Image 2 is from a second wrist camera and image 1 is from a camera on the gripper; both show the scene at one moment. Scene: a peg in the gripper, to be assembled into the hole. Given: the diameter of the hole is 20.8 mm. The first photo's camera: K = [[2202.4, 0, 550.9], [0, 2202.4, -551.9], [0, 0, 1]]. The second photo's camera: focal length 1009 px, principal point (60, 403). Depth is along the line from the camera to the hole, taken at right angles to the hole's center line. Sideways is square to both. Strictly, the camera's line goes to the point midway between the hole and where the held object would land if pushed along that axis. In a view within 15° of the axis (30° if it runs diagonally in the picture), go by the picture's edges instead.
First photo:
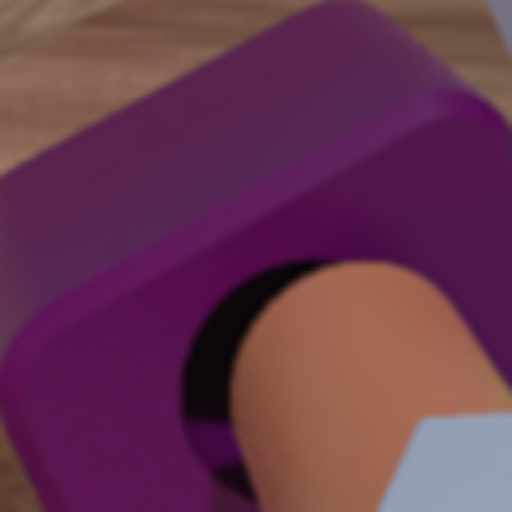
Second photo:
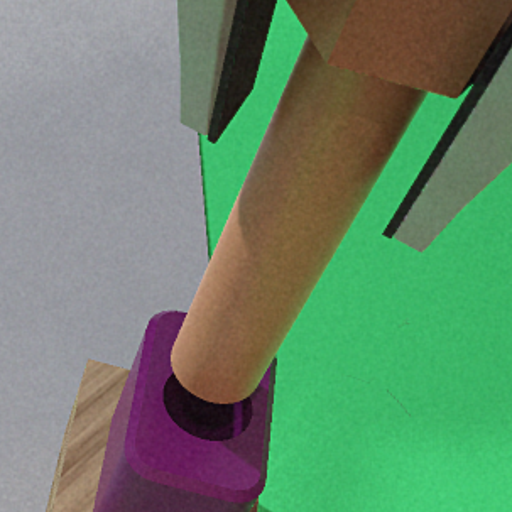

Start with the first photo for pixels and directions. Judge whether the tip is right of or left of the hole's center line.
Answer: Right
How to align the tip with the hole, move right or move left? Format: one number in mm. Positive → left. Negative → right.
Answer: 4
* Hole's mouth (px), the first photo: (299, 381)
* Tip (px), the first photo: (353, 386)
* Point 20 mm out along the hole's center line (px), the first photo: (355, 477)
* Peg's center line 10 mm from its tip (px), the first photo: (379, 436)
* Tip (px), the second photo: (215, 364)
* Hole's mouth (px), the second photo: (207, 401)
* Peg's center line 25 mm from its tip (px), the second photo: (251, 293)
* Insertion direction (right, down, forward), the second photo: [-0.17, 0.56, 0.81]
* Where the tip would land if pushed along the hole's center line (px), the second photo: (203, 388)
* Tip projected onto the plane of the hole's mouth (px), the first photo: (328, 346)
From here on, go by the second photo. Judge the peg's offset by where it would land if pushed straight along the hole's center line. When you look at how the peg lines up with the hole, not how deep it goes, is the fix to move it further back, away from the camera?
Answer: No
